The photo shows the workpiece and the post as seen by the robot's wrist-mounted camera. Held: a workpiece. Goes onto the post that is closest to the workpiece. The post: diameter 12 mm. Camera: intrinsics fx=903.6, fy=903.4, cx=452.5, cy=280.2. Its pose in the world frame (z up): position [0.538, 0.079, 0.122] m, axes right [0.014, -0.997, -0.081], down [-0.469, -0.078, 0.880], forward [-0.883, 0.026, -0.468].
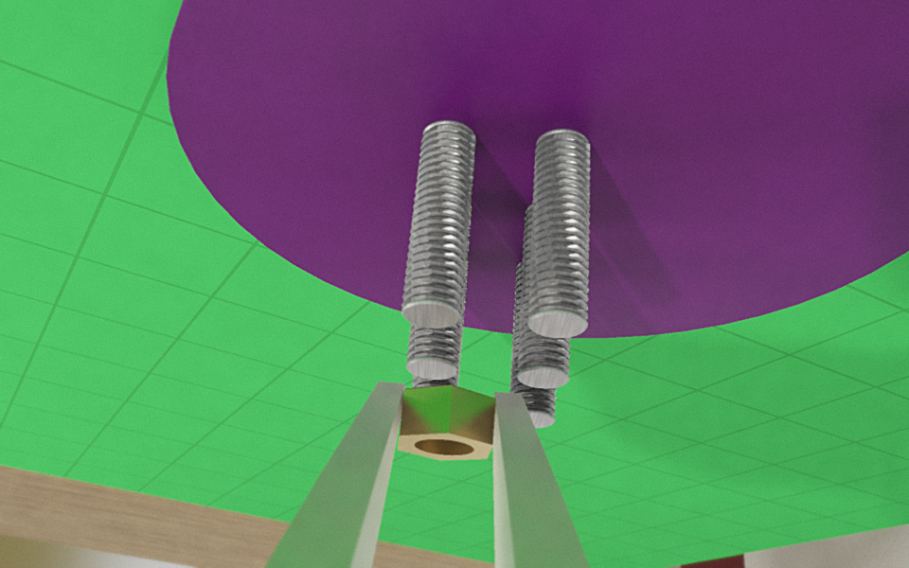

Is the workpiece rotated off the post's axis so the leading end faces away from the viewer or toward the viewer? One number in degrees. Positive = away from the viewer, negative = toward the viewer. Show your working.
If it were straight, the workpiece would be seen about 70° from end-on
It's seen about 72° from end-on
Its rear end leans 72 - 70 = 2° away from the viewer, so its leading end points toward the viewer
Answer: -2
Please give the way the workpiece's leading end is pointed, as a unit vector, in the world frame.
[0.05, 0.00, -1.00]
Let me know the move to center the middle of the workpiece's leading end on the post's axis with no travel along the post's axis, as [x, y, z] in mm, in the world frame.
[-3.8, 4.3, 0.0]
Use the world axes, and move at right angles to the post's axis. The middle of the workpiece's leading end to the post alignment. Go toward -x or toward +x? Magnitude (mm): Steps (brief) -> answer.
Move to the right ≈ -4.2 mm, along [-0.03, -1.00, 0.00]
Move away from the viewer ≈ 4.0 mm, along [-1.00, 0.03, 0.00]
x: -4.2 × -0.03 + 4.0 × -1.0 = -3.9 mm
Answer: -x, 3.9 mm
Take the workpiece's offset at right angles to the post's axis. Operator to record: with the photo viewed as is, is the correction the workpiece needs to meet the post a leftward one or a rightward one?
Leftward
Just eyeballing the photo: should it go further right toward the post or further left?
It should go further left.
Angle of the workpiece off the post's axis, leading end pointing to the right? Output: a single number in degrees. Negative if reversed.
0
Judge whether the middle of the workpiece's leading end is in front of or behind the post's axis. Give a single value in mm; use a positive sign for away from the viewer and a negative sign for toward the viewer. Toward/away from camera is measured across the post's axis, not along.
-4.0
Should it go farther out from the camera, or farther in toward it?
Farther out from the camera, 4.0 mm.
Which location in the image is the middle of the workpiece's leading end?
(448, 400)
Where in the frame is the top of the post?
(431, 370)
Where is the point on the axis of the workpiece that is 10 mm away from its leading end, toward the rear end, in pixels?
(444, 446)
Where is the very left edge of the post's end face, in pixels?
(406, 367)
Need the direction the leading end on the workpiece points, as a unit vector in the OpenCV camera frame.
[0.08, -0.90, 0.43]
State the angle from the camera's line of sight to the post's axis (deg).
68 deg
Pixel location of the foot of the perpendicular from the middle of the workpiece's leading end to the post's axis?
(428, 405)
